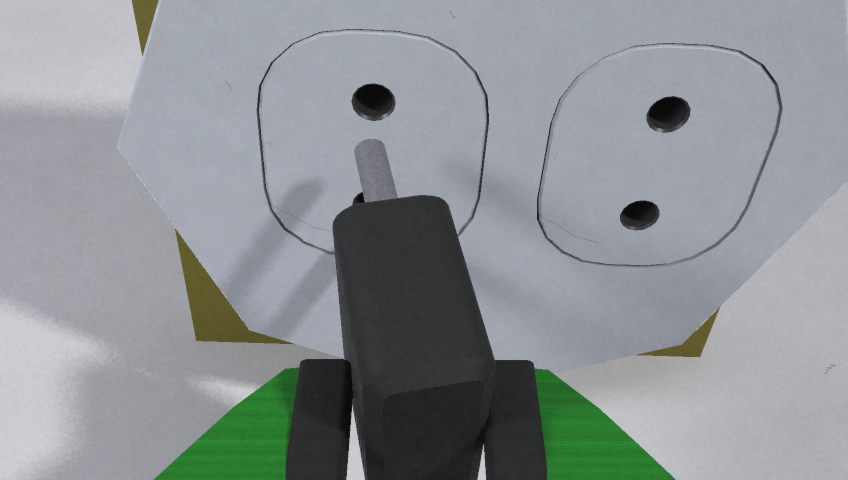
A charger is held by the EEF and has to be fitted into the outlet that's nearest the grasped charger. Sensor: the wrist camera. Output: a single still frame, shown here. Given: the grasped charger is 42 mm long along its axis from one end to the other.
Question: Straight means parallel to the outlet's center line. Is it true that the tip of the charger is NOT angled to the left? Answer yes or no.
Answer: no

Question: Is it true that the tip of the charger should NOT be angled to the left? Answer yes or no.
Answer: yes

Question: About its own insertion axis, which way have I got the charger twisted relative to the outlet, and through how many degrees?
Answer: Counterclockwise, through 2 degrees.

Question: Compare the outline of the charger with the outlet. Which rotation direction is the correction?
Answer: Clockwise

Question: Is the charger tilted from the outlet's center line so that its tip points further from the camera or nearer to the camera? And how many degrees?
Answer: 8° nearer

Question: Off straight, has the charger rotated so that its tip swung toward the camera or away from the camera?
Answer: Toward the camera

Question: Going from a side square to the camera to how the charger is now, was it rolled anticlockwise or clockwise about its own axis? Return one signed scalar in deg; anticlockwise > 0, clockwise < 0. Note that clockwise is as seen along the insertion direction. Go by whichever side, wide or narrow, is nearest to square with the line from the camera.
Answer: -7

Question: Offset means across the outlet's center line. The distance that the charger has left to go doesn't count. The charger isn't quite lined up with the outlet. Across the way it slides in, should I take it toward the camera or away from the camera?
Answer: toward

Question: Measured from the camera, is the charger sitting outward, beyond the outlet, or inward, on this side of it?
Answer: Outward

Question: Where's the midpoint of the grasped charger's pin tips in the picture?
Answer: (370, 194)

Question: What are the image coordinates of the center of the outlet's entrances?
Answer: (372, 156)

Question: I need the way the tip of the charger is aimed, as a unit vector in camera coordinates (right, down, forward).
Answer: [-0.20, -0.76, 0.62]

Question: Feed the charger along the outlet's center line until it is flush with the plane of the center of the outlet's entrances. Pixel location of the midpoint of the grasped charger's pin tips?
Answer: (372, 171)
